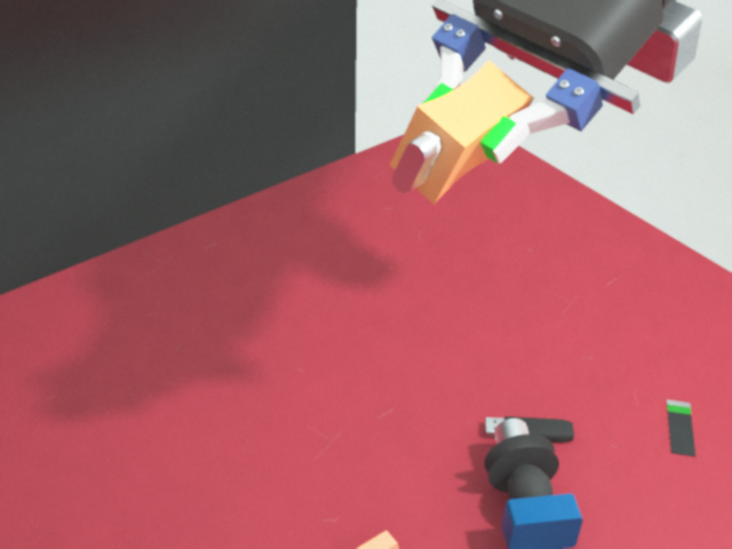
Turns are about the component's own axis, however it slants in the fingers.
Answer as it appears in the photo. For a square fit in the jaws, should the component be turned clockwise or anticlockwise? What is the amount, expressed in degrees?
19° anticlockwise
